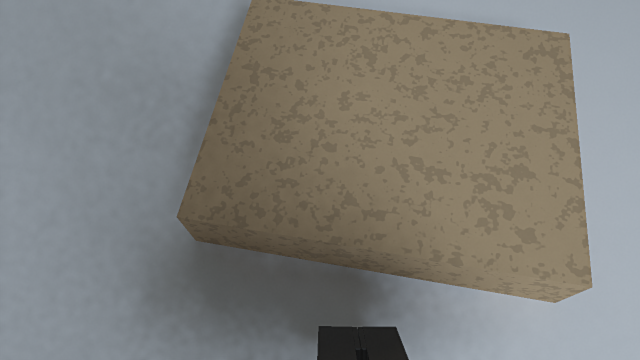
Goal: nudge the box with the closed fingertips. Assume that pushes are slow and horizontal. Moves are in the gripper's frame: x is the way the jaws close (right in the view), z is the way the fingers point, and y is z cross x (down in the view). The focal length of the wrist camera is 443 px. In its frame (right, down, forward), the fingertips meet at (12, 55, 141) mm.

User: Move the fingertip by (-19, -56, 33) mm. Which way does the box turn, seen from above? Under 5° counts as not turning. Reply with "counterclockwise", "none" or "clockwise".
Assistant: clockwise

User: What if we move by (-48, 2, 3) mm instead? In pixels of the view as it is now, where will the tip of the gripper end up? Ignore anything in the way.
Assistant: (207, 355)

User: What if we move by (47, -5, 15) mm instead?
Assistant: (487, 321)
